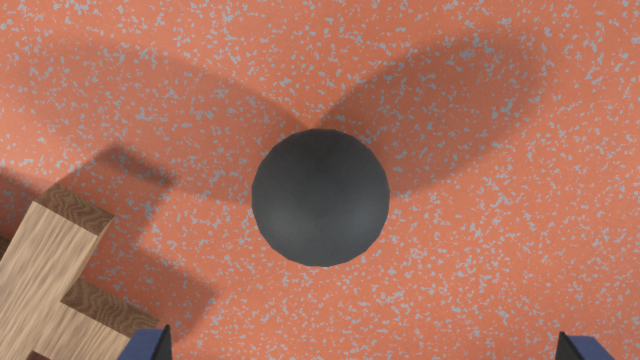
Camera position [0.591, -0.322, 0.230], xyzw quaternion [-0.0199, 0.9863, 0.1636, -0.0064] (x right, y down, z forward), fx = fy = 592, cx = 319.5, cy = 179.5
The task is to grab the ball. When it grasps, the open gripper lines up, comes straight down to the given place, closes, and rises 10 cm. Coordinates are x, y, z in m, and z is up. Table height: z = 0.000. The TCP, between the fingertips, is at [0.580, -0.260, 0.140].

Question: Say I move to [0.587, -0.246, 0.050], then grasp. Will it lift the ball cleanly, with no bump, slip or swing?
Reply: No.

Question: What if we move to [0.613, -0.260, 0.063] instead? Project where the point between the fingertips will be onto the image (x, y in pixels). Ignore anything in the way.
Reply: [237, 194]

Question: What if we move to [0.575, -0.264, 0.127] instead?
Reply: [387, 291]
